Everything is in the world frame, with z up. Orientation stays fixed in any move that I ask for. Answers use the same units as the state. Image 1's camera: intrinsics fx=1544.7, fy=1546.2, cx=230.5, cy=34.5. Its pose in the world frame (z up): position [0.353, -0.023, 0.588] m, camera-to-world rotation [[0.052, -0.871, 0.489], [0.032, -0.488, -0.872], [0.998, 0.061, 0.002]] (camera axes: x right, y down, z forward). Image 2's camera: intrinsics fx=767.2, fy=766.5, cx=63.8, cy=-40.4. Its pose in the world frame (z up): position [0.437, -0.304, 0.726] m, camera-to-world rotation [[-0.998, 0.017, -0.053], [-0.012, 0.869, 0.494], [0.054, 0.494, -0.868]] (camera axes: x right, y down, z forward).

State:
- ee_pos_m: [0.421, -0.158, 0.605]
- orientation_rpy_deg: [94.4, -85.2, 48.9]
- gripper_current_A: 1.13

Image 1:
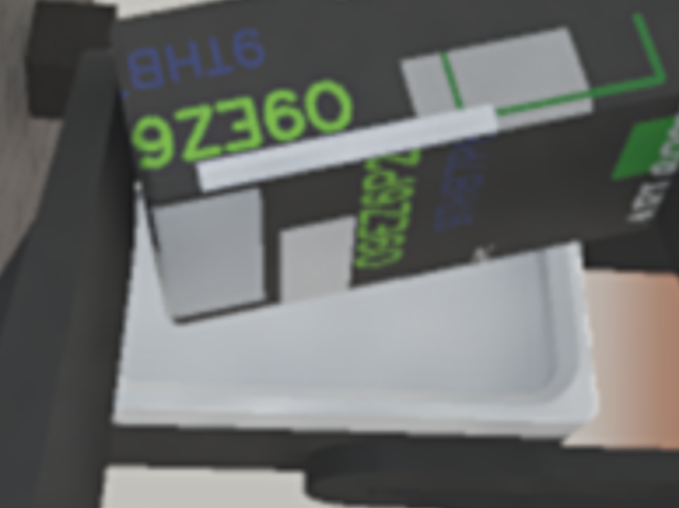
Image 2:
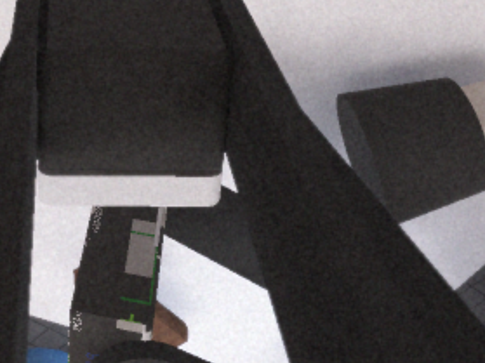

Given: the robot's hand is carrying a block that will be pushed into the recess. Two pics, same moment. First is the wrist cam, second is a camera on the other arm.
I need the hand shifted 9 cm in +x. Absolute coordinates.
[0.511, -0.158, 0.605]
